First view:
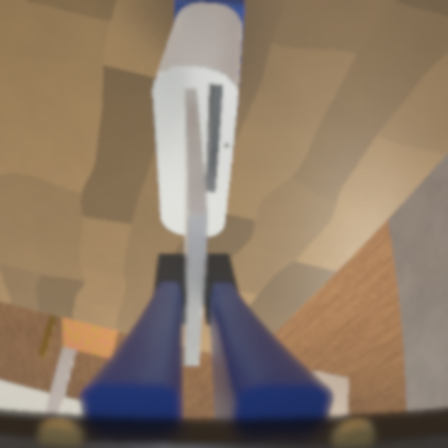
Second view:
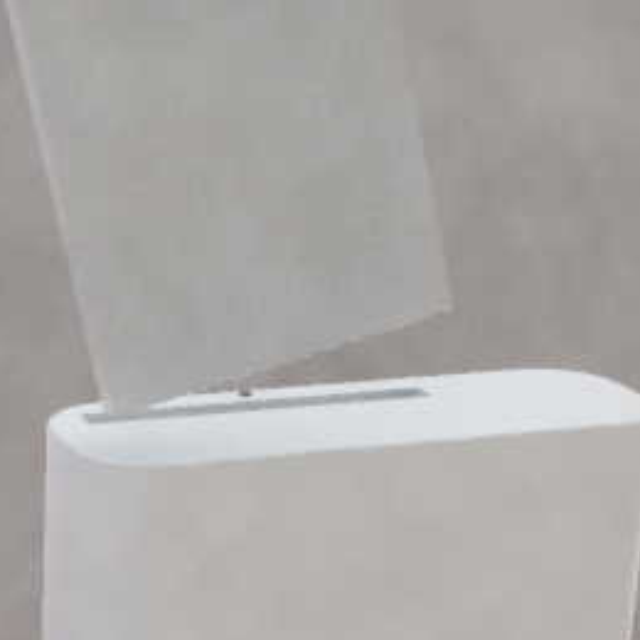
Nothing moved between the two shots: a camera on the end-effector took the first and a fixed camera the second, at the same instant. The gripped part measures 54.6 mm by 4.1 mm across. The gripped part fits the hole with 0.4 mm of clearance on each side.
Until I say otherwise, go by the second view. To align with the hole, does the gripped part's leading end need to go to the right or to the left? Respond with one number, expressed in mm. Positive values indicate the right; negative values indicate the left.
-2.9
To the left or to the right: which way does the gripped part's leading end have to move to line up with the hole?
left
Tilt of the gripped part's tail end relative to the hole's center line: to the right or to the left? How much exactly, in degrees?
15 degrees left
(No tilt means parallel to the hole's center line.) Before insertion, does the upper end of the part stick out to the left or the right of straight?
left
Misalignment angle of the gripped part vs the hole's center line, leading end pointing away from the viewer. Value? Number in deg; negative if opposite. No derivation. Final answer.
-2
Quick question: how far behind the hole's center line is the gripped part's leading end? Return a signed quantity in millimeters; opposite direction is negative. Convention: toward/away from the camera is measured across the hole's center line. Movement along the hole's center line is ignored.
-7.2
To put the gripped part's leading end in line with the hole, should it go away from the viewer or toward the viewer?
away
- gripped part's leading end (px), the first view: [190, 155]
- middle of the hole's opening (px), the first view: [213, 143]
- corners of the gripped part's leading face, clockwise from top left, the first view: [184, 87], [196, 87], [194, 214], [184, 214]
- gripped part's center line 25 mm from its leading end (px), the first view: [191, 193]
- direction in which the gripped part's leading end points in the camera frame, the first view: [0.05, -0.74, 0.67]
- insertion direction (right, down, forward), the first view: [0.18, -0.86, 0.48]
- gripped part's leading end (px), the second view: [282, 360]
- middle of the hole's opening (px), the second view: [259, 405]
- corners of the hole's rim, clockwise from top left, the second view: [77, 414], [418, 387], [433, 396], [89, 424]
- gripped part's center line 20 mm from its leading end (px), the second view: [253, 225]
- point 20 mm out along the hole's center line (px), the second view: [267, 272]
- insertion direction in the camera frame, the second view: [-0.04, 0.93, 0.36]
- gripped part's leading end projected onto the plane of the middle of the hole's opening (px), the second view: [279, 420]
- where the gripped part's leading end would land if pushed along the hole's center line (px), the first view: [192, 140]
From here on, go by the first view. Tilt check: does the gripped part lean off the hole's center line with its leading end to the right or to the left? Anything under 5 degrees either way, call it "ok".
left
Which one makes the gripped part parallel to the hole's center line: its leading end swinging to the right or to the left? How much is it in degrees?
7 degrees right
